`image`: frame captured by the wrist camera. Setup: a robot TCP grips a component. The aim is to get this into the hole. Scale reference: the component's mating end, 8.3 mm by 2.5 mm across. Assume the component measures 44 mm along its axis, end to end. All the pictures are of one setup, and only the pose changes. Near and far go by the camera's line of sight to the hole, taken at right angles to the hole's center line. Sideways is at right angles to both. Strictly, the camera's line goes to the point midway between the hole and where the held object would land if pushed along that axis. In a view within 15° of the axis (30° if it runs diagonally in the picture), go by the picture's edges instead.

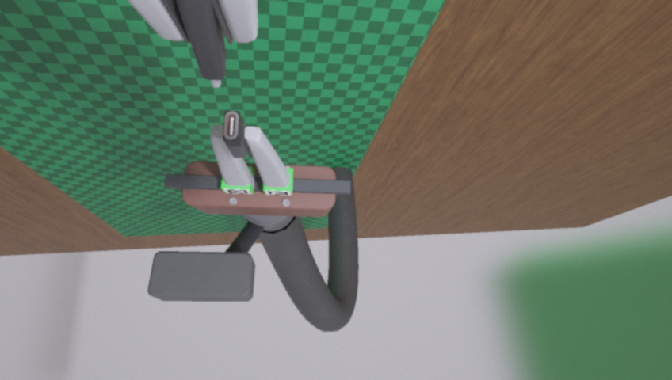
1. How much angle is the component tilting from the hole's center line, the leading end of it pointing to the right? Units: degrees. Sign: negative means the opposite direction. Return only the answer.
-4
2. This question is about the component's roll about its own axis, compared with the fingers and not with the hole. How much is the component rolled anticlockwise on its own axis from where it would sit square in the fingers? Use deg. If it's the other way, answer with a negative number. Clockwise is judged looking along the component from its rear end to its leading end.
2
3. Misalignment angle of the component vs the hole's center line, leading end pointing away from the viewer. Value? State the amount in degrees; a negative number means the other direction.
2

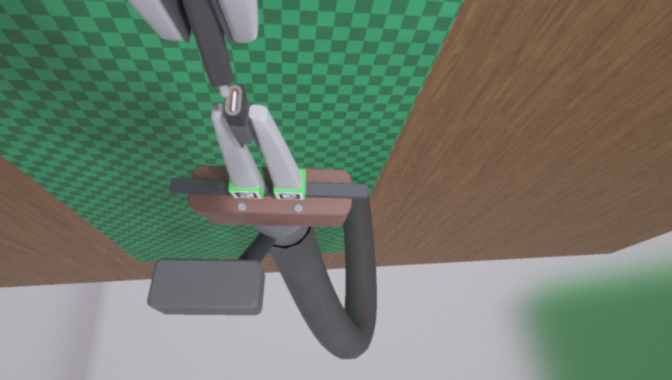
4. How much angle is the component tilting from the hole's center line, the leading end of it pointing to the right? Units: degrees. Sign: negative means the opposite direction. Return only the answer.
-5
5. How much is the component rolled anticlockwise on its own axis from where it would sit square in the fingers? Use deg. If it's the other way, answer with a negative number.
21
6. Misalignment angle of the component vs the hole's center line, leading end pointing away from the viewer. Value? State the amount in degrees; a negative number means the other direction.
-2

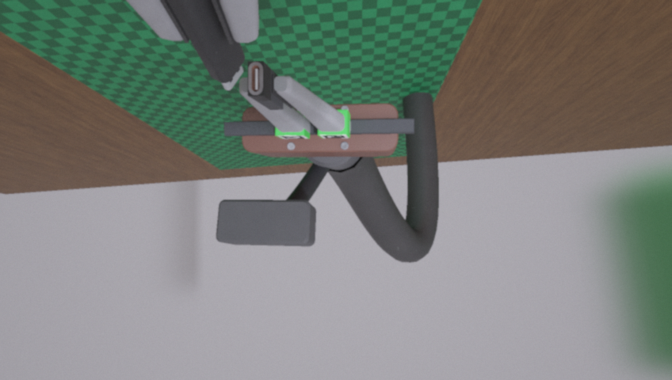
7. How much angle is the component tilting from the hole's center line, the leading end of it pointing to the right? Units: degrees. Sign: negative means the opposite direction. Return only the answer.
-9
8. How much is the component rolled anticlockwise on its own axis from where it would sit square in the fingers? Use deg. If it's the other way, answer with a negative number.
-28
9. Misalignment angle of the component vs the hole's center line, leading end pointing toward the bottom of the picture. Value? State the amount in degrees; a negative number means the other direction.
14

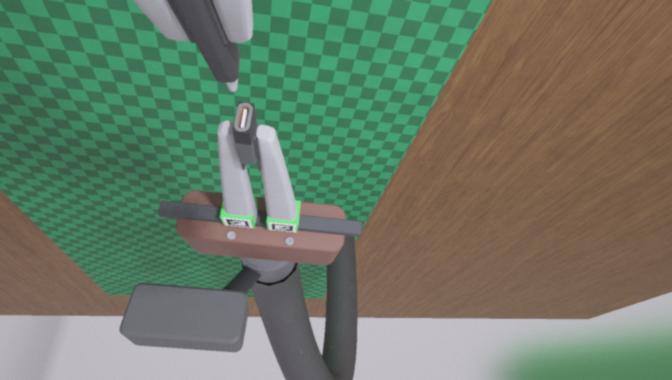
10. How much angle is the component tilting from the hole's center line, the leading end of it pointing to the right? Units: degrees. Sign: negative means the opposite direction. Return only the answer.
7
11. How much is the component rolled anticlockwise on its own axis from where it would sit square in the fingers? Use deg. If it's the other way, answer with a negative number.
0
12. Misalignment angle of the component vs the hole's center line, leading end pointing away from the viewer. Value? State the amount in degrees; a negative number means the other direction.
7

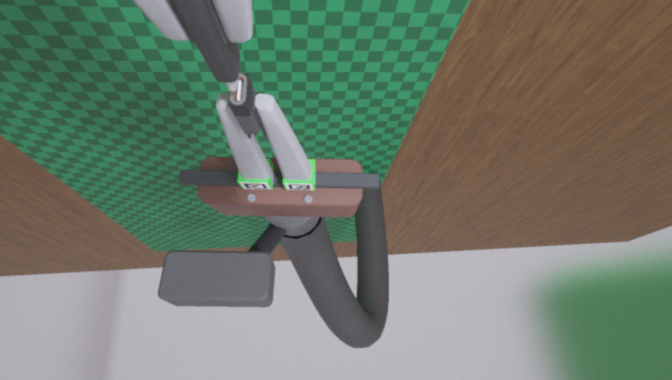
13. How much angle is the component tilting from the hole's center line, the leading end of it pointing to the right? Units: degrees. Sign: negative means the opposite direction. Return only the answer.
0
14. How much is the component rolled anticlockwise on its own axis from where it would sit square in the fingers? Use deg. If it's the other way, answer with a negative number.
0
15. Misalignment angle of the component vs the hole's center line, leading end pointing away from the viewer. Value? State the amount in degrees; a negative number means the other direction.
0

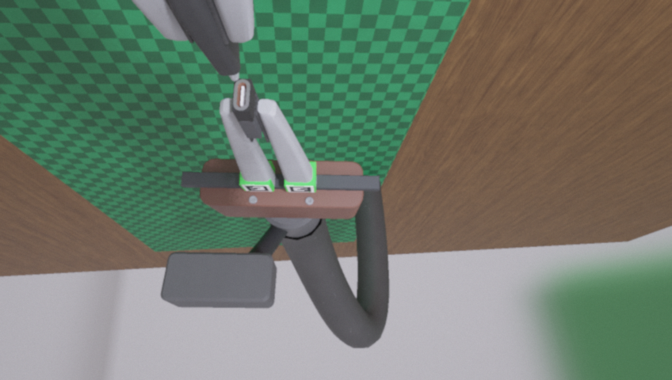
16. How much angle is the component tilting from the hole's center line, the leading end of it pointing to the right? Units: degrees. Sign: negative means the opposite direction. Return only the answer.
4
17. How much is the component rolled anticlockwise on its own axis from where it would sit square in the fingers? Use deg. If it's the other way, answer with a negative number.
6
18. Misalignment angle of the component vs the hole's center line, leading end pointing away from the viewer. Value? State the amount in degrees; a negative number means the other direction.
8

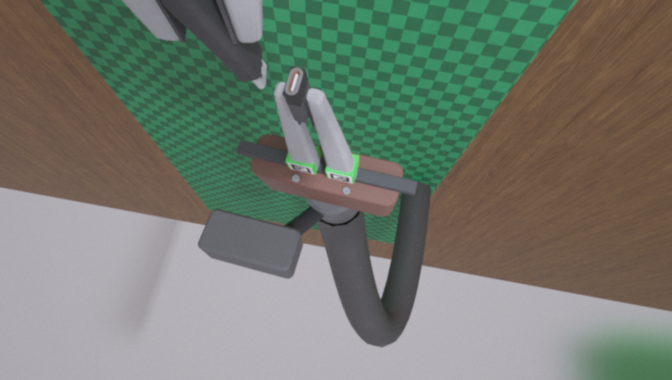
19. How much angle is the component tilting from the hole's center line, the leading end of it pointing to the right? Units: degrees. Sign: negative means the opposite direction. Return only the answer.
10
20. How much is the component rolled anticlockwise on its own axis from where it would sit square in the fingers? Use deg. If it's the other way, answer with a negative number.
0

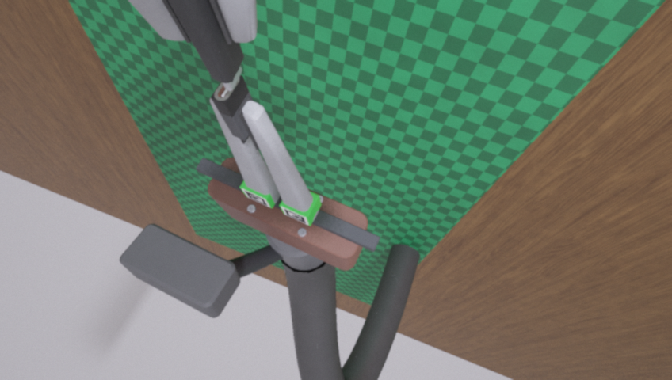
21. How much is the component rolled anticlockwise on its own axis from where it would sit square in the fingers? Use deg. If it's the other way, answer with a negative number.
-20
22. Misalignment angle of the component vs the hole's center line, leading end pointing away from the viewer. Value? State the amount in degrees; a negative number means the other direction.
9
